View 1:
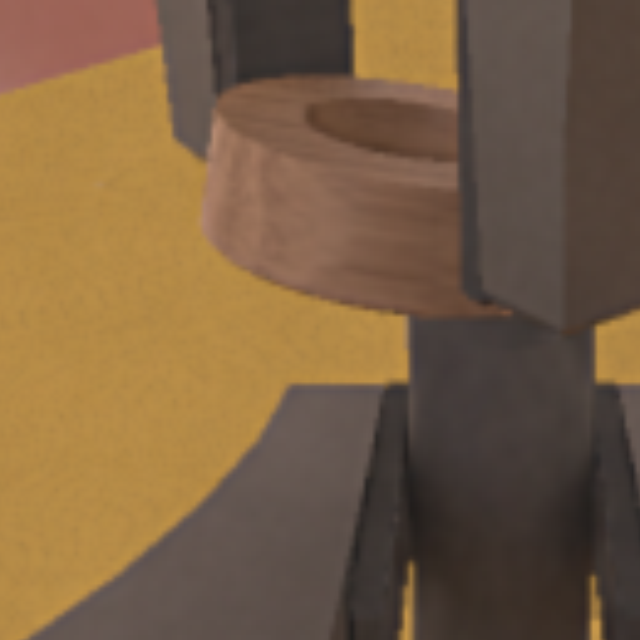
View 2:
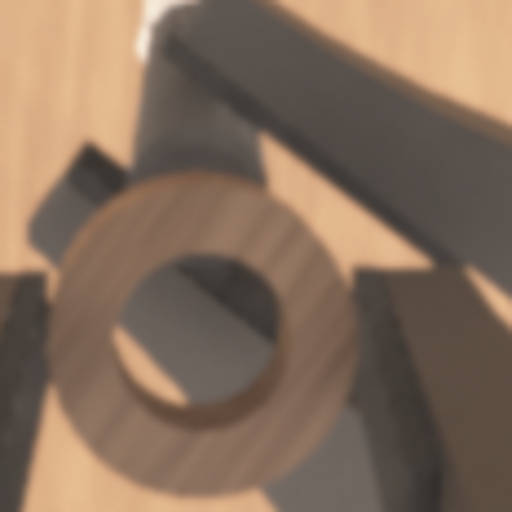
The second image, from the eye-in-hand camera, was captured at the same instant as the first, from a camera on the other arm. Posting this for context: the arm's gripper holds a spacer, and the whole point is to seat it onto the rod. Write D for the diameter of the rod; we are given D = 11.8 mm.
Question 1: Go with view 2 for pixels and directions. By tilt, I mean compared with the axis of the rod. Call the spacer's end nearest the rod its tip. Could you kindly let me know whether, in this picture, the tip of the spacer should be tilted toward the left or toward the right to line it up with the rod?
The tip should be tilted toward the right.
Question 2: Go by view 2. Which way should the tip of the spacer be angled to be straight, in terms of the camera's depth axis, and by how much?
Toward the camera, 9°
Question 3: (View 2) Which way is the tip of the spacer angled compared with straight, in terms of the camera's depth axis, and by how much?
Away from the camera, 9°
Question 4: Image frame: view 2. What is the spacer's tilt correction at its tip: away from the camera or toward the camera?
The tip needs 9° toward the camera.
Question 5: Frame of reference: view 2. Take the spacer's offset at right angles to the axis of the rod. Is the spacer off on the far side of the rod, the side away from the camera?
Yes
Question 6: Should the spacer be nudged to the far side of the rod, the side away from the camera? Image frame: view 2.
No
